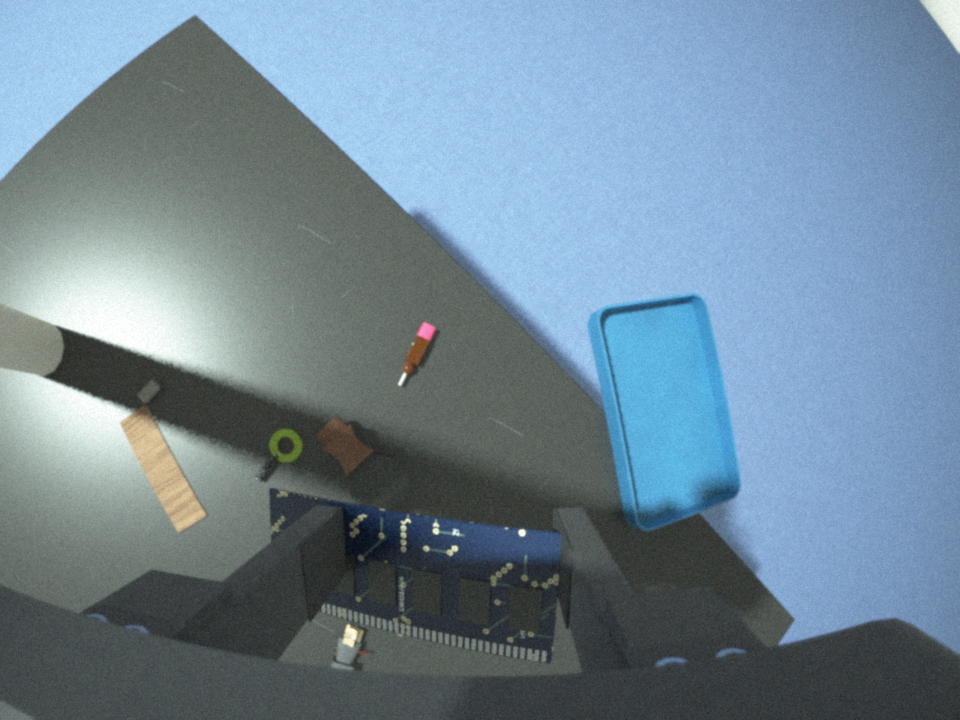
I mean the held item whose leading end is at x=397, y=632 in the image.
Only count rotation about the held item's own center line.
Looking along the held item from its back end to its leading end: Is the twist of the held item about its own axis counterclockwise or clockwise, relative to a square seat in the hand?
clockwise
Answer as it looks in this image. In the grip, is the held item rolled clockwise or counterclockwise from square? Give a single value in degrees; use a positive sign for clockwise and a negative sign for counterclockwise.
17
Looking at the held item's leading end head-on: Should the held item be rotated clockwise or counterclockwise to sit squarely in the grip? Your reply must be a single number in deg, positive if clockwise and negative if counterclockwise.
17
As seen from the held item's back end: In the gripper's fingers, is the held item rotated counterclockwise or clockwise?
clockwise
